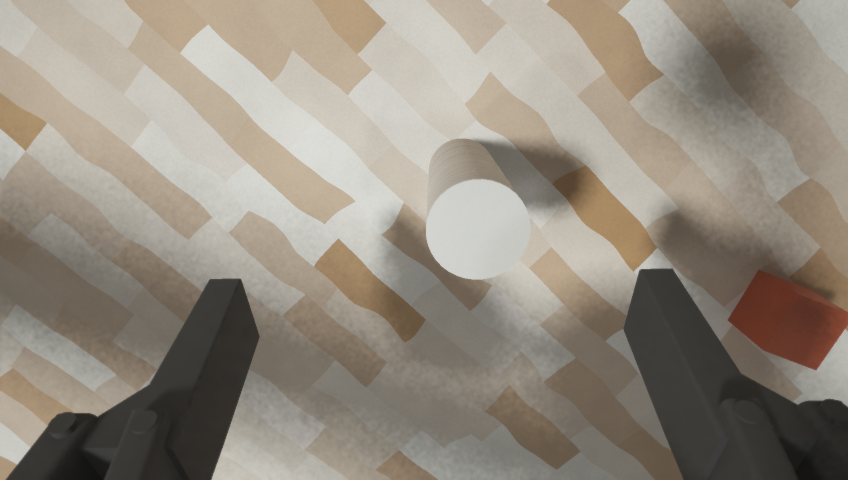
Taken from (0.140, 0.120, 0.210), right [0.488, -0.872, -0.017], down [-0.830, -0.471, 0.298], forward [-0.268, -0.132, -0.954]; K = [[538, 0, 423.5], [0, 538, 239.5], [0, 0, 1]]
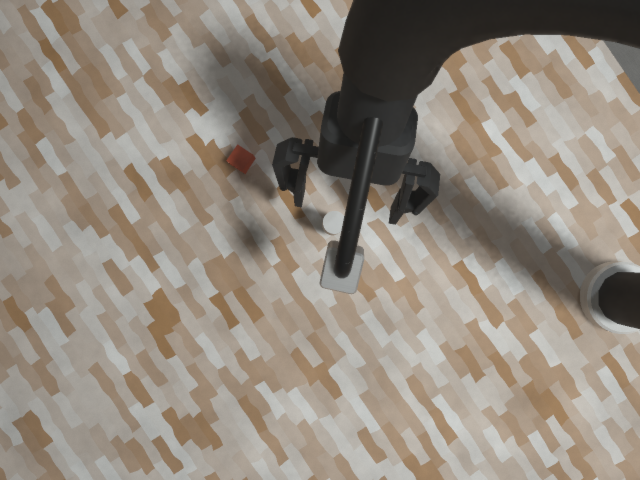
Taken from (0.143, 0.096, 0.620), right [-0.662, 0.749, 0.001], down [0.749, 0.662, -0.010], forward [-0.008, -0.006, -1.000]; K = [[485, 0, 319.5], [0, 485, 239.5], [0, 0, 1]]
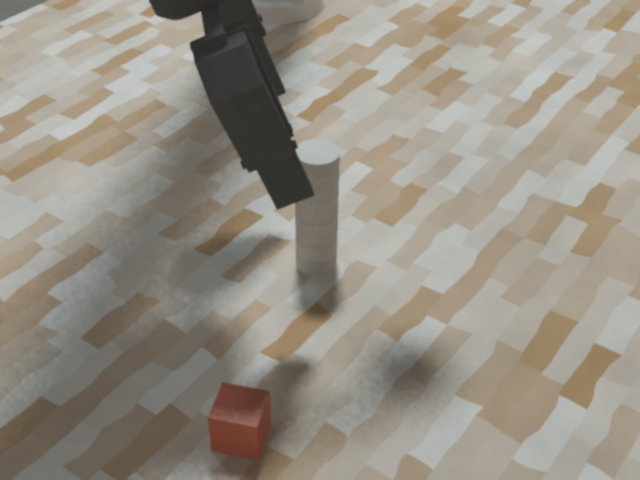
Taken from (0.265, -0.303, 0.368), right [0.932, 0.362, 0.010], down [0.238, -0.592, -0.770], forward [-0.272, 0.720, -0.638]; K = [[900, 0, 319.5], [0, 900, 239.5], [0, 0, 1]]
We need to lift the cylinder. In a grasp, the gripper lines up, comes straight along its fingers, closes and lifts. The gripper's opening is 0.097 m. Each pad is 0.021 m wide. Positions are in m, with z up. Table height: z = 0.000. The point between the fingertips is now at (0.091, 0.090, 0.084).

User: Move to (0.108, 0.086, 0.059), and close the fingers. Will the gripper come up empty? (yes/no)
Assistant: no

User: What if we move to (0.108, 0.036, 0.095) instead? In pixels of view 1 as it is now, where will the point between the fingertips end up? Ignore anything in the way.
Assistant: (671, 372)

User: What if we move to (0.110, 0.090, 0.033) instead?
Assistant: (465, 198)

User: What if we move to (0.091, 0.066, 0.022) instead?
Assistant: (494, 266)

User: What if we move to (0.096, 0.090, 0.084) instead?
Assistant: (449, 289)

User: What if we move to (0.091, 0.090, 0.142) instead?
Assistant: (443, 462)

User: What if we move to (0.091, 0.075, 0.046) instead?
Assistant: (478, 279)

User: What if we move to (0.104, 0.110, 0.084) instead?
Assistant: (394, 226)

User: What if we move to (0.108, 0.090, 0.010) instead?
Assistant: (459, 189)
